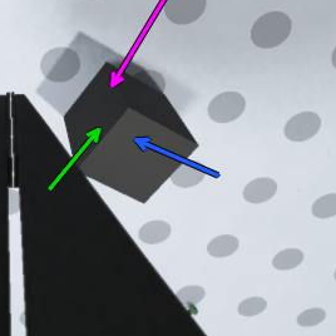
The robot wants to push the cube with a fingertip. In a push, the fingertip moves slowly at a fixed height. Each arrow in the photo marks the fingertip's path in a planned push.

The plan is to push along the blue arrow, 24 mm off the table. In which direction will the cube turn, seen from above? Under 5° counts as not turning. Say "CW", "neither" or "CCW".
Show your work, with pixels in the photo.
The push goes from [217, 175] to [136, 140].
In the photo, it goes mostly left.
The center of mass is at [124, 129]. Projected to the push's height, it's at [127, 136].
The push's line passes through the center of mass.
Pushing left, through the center of mass, slides it with almost no turn.
Answer: neither
